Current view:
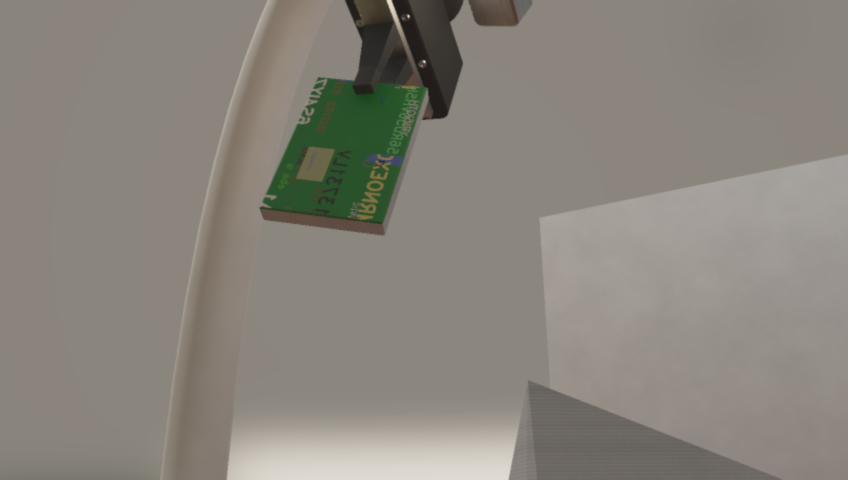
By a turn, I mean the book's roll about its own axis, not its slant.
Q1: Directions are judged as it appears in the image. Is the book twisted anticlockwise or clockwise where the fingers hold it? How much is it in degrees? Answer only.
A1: Clockwise, 13°
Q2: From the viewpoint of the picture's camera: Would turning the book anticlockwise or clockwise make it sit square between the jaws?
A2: Anticlockwise
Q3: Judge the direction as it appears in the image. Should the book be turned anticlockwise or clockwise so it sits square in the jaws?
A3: Anticlockwise
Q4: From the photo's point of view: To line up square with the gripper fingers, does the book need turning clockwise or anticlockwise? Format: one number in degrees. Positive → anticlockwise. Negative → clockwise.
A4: +13
